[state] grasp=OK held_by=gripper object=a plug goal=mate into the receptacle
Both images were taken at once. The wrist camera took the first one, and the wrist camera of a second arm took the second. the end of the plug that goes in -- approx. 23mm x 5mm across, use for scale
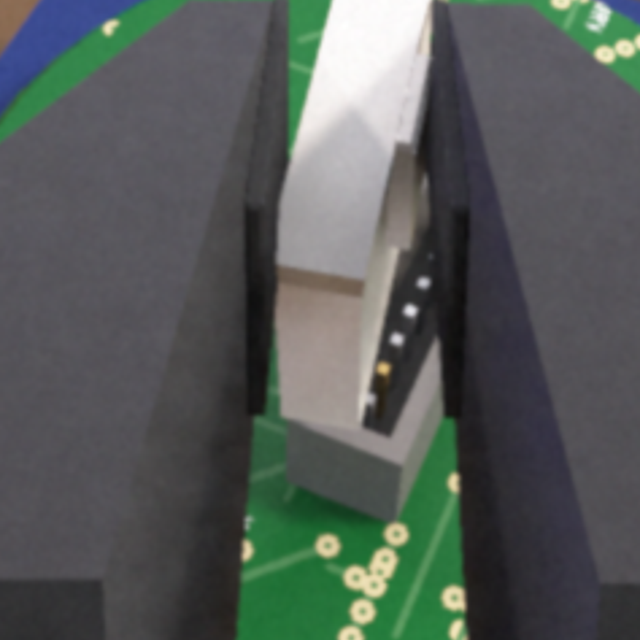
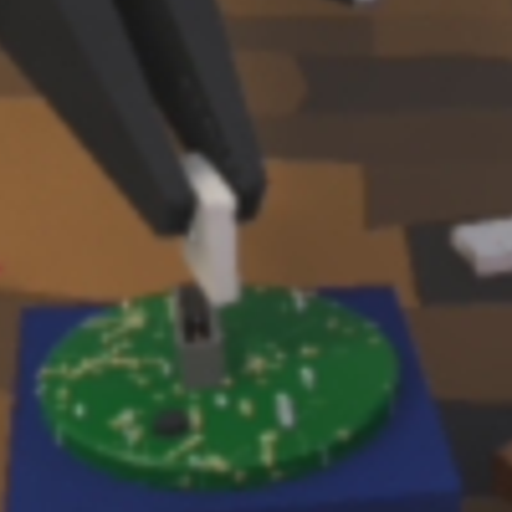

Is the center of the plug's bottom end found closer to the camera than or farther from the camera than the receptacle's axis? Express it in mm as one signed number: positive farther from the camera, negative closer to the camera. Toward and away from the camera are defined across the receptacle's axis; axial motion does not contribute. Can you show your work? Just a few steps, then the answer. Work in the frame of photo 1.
Photo 1: leading end at [356, 270], receptacle at [418, 285]
Photo 2: leading end at [209, 278], receptacle at [194, 311]
Let g be the gap along the axis, d the offset away from photo 1's camera, and s the offset to the right in photo 1
s ≈ -4.3 mm
In photo 1 it looks 0.5 mm out along the axis: 0.52 g + 0.85 d + 0.03 s = 0.5
In photo 2 it looks 6.2 mm out along the axis: 0.88 g - 0.46 d - 0.15 s = 6.2
Solving: g = 5.1 mm, d = -2.4 mm
So: -2.4
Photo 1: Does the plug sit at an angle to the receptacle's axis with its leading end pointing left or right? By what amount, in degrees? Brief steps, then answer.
Leading end at [356, 270]
20 mm back along its center line: [358, 97]
If it were straight, that would be at [368, 89]
The difference has a component of 9.0 px left
At about 17.21 px/mm, that's 9.0 / 17.21 = 0.5 mm
Its rear end leans asin(0.5 / 20) = 1° that way, so its leading end points right
So: right, 1°
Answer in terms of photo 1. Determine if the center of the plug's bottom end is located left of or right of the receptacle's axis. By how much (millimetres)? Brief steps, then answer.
Leading end at [356, 270], receptacle at [418, 285]
Gap along the axis ≈ 5.1 mm
Pushed straight in, it lands at [353, 309]
Its miss has a component of 62.2 px left
Scale that way ≈ 14.37 px/mm
Offset = 62.2 / 14.37 = 4.3 mm
So: left, 4.3 mm
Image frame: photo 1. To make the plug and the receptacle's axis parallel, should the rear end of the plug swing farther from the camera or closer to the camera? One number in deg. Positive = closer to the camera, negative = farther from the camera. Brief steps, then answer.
If it were straight, the plug would be seen about 32° from end-on
It's seen about 30° from end-on
Its rear end leans 32 - 30 = 2° closer to the camera, so its leading end points farther from the camera
So: -2
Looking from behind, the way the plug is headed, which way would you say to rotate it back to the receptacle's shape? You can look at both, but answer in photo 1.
Clockwise.
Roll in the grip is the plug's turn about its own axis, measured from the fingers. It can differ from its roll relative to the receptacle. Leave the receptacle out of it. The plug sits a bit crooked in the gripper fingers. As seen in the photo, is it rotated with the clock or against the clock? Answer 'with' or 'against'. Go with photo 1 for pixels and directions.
with
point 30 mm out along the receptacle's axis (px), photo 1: [451, 9]
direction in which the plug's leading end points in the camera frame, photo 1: [-0.02, 0.59, 0.81]
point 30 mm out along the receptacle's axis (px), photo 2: [182, 167]
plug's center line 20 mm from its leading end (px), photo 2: [203, 181]
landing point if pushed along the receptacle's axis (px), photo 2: [211, 301]
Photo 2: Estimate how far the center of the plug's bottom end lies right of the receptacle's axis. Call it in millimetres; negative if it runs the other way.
3.3
